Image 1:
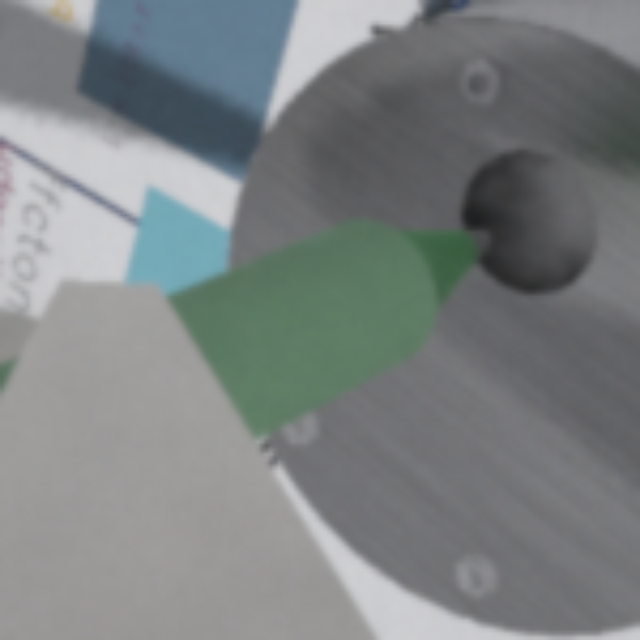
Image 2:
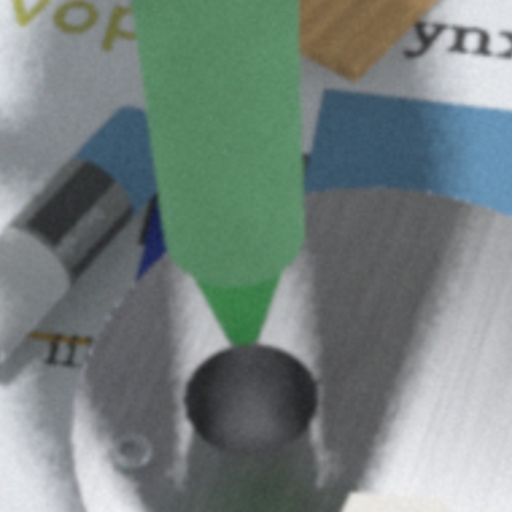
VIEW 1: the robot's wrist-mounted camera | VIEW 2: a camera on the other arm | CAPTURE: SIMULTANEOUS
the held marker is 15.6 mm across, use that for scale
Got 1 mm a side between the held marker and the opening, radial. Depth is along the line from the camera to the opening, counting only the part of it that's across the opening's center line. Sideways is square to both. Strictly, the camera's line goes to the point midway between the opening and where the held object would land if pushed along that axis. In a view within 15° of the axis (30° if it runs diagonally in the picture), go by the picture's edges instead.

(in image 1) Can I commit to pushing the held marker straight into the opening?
Yes. It's lined up and straight, so push it straight in.
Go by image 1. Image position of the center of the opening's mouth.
x=527, y=223
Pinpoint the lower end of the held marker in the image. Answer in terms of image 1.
x=485, y=238
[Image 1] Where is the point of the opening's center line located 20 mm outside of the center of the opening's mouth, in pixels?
x=442, y=264
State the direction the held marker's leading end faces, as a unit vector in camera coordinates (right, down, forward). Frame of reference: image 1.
[0.64, -0.26, 0.72]
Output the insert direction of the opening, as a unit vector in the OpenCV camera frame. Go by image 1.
[0.64, -0.26, 0.72]
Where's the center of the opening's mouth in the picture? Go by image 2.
x=251, y=397
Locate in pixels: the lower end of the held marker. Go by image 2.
x=245, y=359
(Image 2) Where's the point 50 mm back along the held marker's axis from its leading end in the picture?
x=220, y=62
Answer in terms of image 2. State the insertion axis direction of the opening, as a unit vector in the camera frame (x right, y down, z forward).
[-0.04, 0.52, 0.85]
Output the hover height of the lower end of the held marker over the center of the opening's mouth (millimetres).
10 mm
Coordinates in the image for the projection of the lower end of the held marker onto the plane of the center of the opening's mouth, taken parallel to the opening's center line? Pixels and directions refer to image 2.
x=248, y=401
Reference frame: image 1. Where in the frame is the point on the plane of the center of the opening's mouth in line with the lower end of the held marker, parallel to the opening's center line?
x=524, y=219
